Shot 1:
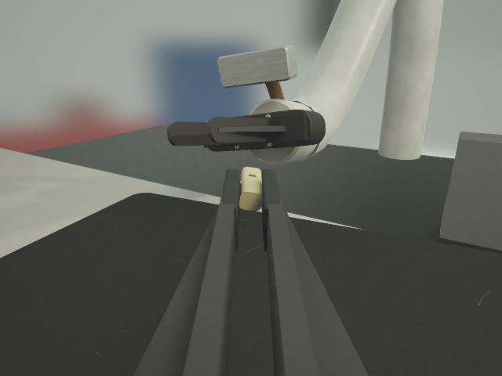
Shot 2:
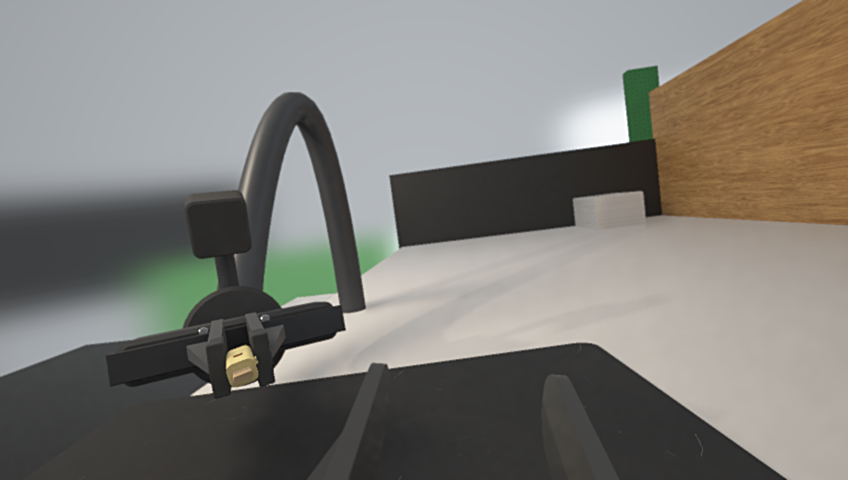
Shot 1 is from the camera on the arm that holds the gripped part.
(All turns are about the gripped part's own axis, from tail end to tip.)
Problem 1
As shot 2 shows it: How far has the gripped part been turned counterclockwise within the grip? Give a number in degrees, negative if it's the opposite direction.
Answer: 8
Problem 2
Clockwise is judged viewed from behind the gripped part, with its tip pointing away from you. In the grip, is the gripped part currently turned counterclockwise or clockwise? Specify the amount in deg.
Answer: Clockwise, 8°
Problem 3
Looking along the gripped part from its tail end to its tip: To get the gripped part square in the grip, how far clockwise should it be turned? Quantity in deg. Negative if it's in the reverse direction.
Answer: -8
